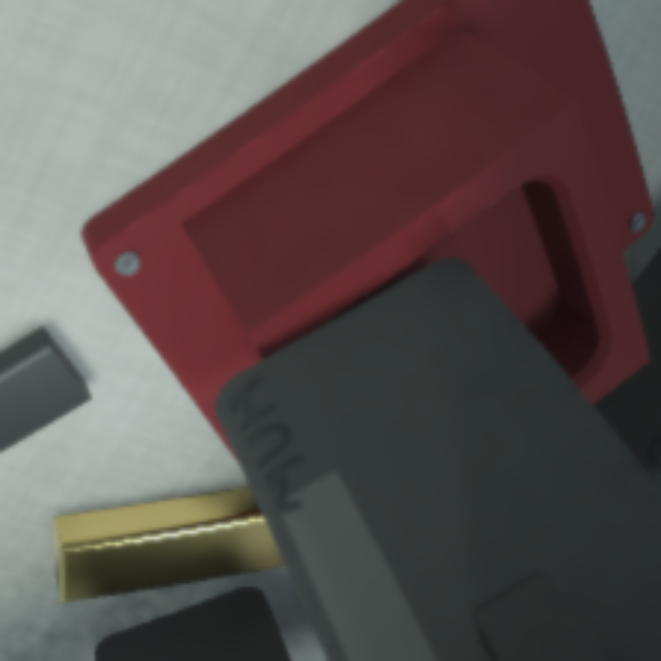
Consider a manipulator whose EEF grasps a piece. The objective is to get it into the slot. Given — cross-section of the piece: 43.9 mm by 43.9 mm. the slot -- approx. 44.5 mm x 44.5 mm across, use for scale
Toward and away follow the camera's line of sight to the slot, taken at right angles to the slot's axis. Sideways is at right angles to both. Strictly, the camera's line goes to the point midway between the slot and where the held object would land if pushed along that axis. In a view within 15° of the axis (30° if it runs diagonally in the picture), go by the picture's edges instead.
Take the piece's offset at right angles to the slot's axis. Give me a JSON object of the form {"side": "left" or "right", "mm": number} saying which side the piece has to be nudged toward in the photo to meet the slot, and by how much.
{"side": "right", "mm": 19.5}
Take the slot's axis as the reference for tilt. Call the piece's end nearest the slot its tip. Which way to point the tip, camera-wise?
Away from the camera.
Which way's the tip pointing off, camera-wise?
Toward the camera.
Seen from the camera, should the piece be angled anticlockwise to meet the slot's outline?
Yes
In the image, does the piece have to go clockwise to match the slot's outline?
No.
